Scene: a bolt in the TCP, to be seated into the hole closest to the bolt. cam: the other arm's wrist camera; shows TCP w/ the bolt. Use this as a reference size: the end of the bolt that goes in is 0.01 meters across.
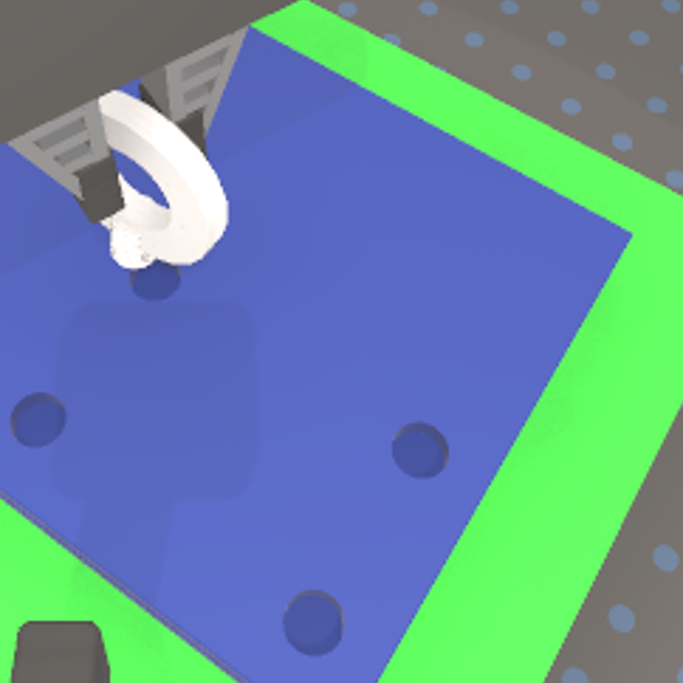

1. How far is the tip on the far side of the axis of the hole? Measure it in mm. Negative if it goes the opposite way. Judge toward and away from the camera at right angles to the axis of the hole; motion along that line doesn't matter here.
+4
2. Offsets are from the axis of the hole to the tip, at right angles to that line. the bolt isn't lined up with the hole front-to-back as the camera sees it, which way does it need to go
forward, toward the camera
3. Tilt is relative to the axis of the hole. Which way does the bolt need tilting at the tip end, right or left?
Right
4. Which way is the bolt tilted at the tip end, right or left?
Left
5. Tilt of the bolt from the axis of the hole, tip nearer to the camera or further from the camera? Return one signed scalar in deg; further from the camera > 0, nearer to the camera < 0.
-2
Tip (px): (134, 248)
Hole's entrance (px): (155, 277)
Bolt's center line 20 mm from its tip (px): (136, 192)
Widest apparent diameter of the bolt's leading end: 48 px
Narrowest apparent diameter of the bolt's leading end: 41 px
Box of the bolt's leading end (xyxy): [110, 228, 158, 269]
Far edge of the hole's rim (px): (150, 254)
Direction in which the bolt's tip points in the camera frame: [-0.11, 0.60, 0.79]
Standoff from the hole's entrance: 7 mm
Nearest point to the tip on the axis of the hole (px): (152, 261)
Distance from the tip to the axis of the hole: 5 mm
